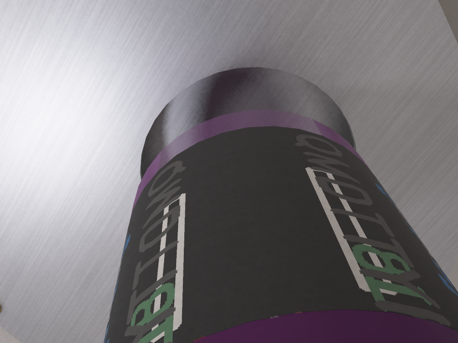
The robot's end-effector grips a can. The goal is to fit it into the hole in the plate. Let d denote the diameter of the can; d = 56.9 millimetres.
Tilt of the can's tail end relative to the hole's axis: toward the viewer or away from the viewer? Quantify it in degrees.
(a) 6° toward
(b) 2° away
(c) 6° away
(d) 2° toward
b
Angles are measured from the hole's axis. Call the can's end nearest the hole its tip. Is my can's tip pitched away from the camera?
No.
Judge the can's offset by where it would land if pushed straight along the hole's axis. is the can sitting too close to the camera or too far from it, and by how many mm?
too far from the camera, 2.6 mm
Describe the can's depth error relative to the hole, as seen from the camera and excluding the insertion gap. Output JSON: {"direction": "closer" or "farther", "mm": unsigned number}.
{"direction": "farther", "mm": 2.6}
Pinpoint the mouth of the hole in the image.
(249, 174)
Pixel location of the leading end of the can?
(254, 219)
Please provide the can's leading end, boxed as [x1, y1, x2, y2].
[142, 115, 364, 302]
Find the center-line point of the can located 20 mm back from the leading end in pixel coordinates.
(265, 275)
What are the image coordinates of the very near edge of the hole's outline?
(226, 70)
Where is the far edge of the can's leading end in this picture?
(272, 300)
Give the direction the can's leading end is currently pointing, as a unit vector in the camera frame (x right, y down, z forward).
[-0.06, -0.46, 0.89]
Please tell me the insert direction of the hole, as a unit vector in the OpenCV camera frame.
[-0.06, -0.43, 0.90]
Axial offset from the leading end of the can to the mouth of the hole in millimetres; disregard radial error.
18.4 mm
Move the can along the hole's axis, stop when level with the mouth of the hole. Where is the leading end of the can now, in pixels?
(246, 183)
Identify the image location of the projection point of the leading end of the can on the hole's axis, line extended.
(257, 209)
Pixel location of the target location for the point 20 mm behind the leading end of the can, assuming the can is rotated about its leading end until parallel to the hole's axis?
(265, 272)
